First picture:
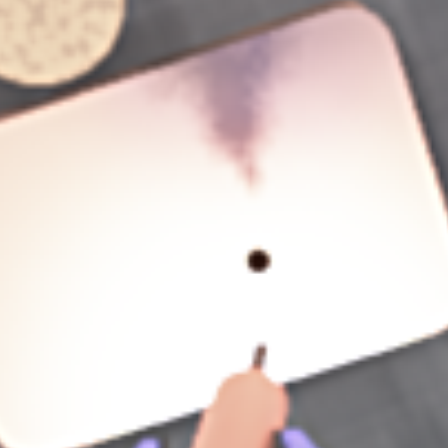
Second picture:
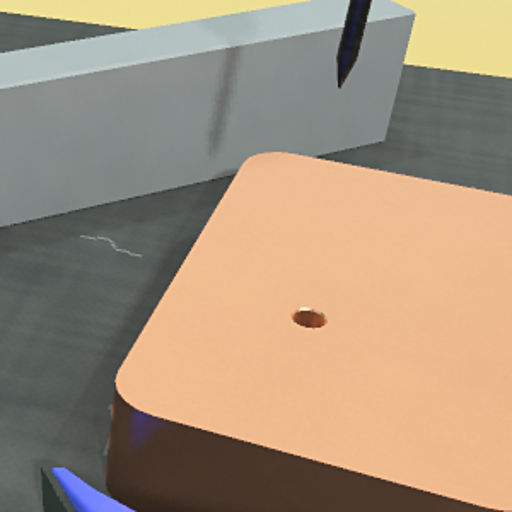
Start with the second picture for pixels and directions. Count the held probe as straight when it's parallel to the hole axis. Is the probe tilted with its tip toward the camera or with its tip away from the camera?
It's tilted 4.7° with its tip toward the camera.
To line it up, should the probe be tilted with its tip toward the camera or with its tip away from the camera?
Tilt it 4.7° with its tip away from the camera.
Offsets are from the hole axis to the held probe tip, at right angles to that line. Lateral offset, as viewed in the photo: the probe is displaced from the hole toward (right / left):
Left
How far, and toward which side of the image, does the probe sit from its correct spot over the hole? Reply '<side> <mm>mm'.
left 2.9mm
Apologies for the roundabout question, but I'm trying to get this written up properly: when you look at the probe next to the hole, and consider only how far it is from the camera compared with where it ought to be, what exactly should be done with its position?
Move it closer to the camera
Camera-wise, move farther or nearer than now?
Nearer
